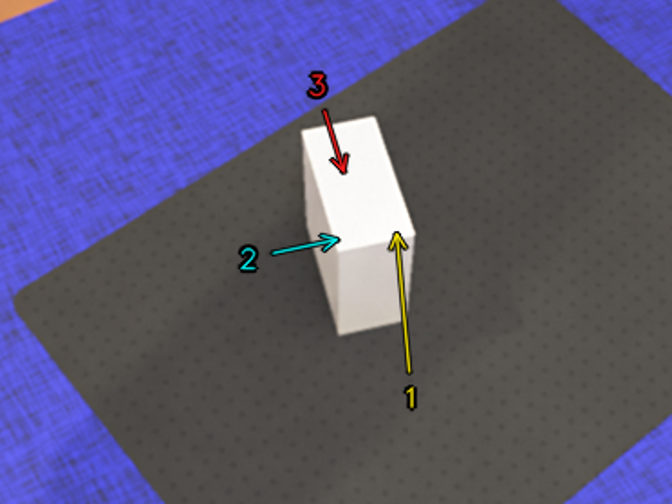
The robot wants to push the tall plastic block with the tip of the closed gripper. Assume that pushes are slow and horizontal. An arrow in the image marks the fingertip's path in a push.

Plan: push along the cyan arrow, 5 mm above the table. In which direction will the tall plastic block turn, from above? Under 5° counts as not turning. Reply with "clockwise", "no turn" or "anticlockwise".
clockwise

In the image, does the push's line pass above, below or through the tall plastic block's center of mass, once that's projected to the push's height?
Above it

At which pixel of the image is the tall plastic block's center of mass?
(356, 229)

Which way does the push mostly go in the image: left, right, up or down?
right

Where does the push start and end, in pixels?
From (273, 253) to (336, 239)
